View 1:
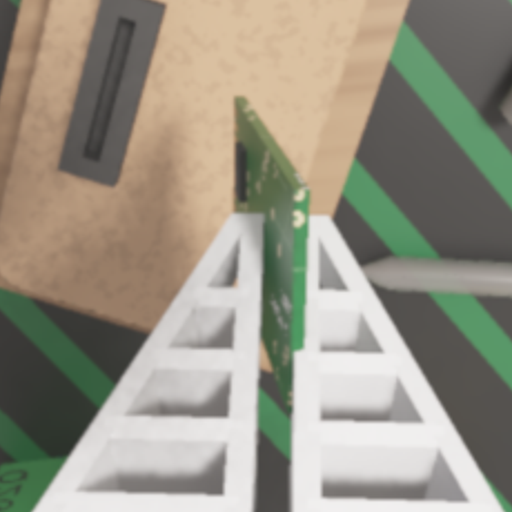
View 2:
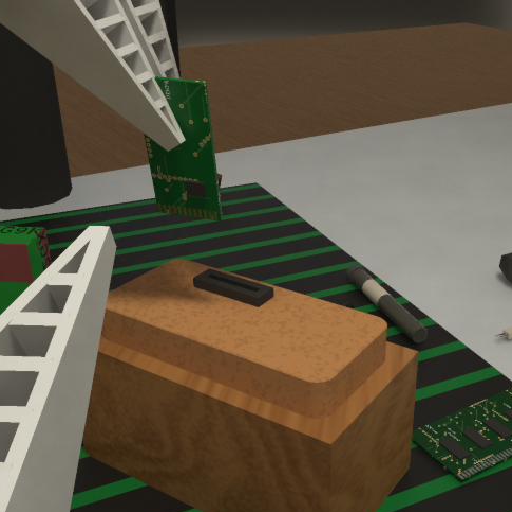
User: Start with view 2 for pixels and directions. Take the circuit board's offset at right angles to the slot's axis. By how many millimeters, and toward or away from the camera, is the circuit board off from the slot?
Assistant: 23 mm toward the camera.
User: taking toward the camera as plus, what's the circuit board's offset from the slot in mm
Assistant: +23 mm
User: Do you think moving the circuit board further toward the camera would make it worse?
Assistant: Yes
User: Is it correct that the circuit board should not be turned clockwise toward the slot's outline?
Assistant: No
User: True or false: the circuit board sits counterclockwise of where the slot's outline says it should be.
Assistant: True.
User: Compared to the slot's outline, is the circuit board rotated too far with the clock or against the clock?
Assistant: against
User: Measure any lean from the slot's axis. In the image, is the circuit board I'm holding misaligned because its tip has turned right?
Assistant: Yes
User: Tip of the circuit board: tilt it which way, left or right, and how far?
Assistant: 3.4° to the left
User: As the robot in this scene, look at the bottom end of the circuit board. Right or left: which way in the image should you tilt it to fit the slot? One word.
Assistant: left
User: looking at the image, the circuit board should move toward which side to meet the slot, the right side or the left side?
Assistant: the right side
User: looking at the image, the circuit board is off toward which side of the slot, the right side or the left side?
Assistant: the left side
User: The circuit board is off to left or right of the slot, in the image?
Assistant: Left
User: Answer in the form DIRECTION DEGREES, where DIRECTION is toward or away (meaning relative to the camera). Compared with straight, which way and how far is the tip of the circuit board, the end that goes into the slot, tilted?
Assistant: away 11.3
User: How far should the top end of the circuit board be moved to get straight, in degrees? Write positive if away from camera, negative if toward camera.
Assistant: +11.3°
